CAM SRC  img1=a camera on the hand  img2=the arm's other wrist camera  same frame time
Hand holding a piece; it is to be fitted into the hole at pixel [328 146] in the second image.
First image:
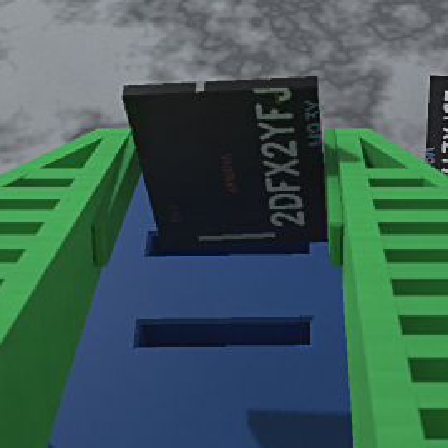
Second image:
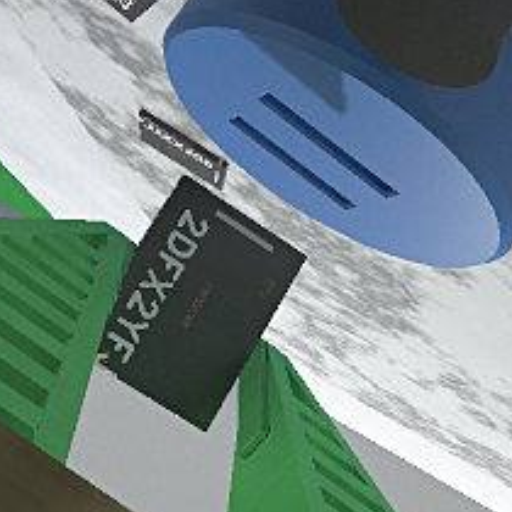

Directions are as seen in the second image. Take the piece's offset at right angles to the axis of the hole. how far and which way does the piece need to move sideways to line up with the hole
5 mm right

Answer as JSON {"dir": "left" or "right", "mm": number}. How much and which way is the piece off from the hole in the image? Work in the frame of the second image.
{"dir": "left", "mm": 5}

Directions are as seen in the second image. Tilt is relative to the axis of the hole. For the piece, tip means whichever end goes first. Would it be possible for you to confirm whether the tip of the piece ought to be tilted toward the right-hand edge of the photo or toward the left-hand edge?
It ought to be tilted toward the right-hand edge.

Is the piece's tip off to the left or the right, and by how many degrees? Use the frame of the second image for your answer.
The left, 2°

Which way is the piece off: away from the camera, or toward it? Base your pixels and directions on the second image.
away

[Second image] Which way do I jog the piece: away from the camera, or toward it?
toward
